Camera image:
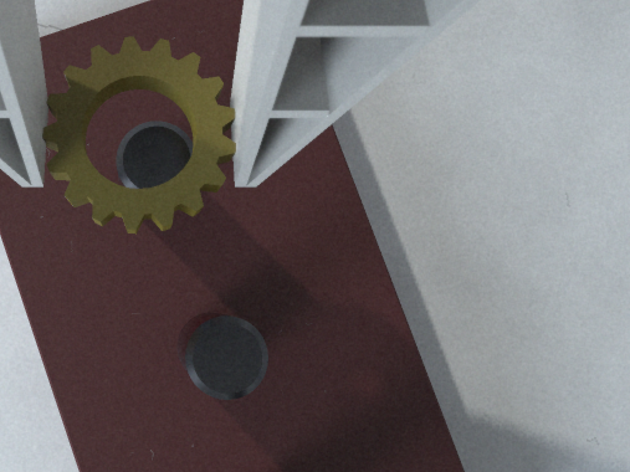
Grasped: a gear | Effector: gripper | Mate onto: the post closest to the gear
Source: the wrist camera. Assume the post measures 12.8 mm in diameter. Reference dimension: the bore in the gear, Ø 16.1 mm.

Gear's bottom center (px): (139, 142)
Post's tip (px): (156, 159)
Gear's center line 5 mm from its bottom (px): (139, 135)
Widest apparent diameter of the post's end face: 68 px
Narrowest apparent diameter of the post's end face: 66 px
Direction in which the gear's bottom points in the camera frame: [0.00, 0.10, 0.99]
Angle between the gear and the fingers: 21 degrees
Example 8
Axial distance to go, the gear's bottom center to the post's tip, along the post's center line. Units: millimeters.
Can't tell exactly when looking along the axis: probably 0 to 12 mm. A side view would settle it.
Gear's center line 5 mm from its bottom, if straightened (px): (139, 135)
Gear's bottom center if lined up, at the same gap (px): (157, 152)
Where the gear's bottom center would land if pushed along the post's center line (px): (139, 149)
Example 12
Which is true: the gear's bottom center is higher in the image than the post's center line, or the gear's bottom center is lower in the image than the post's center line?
Higher
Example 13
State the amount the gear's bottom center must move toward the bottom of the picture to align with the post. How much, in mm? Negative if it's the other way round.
+1.6
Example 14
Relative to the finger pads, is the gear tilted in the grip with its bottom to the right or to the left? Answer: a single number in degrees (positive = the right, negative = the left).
0
